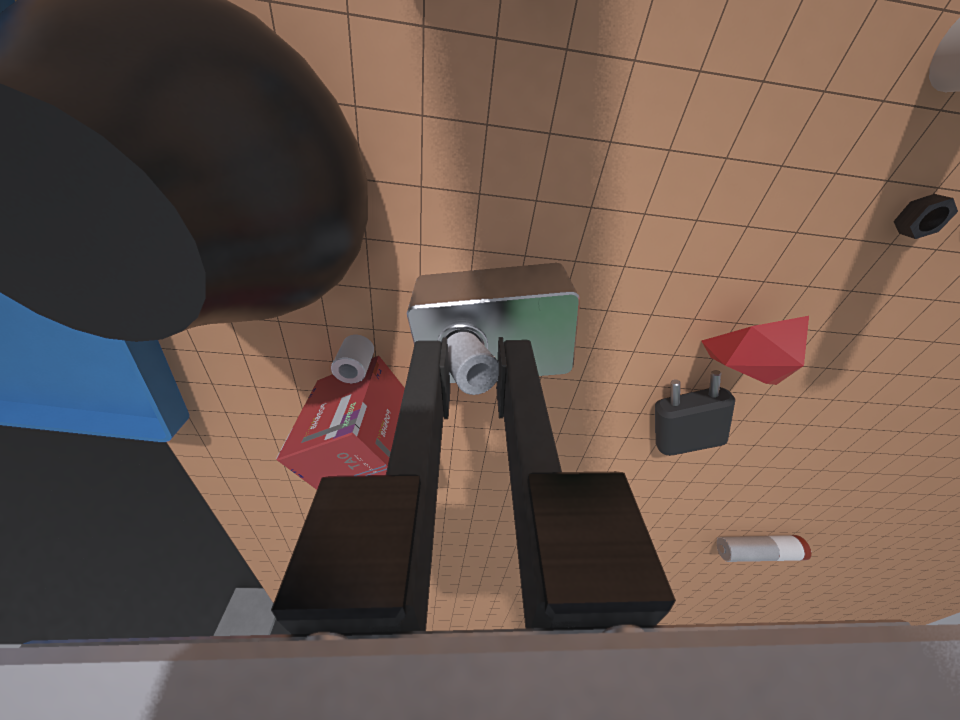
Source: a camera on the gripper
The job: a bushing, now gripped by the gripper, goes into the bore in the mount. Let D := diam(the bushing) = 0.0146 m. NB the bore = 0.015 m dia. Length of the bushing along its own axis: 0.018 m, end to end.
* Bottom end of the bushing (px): (461, 351)
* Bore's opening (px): (462, 347)
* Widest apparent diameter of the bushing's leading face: 41 px
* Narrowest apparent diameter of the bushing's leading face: 35 px
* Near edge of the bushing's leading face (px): (460, 332)
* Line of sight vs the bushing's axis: 30.7°
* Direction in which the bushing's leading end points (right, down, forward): [-0.35, -0.43, 0.83]
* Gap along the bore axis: 8.9 mm
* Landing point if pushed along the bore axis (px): (461, 337)
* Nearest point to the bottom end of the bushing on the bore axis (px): (462, 361)
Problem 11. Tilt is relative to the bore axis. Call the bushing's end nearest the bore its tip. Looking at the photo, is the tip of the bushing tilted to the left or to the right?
To the left.
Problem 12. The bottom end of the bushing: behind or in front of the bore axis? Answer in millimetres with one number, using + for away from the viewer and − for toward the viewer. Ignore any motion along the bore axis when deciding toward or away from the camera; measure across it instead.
-4.5
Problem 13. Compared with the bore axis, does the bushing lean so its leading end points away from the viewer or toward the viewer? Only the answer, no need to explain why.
Away
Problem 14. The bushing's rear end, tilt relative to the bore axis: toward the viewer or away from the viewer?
Toward
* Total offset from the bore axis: 4.5 mm
